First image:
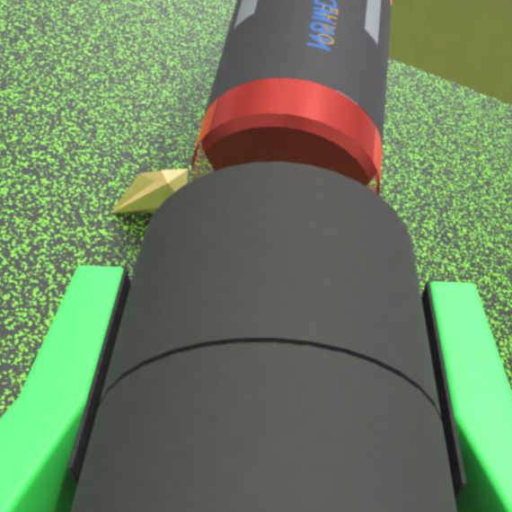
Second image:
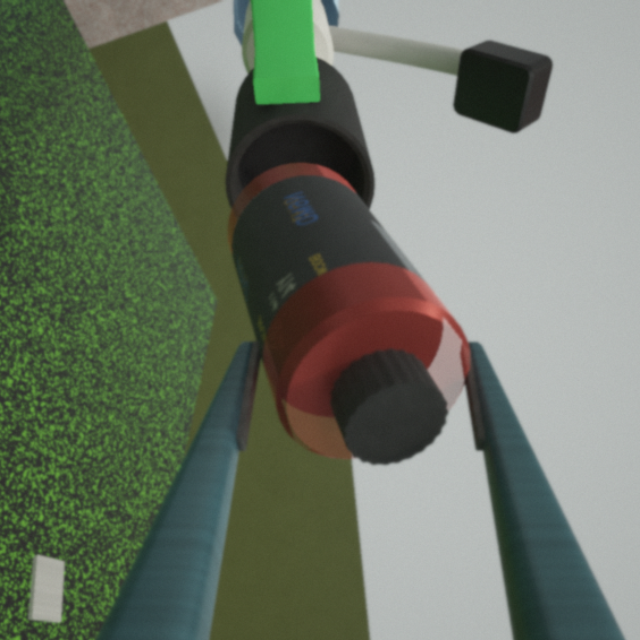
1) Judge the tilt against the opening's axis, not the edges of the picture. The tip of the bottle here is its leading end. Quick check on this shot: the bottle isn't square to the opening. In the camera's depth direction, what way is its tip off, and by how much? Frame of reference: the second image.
Away from the camera, 6°

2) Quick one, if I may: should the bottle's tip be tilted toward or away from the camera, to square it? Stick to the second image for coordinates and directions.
Toward

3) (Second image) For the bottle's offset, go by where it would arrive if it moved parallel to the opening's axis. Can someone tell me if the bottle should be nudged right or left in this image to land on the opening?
It should be nudged right.

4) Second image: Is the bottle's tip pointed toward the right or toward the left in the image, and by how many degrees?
Toward the left, 11°
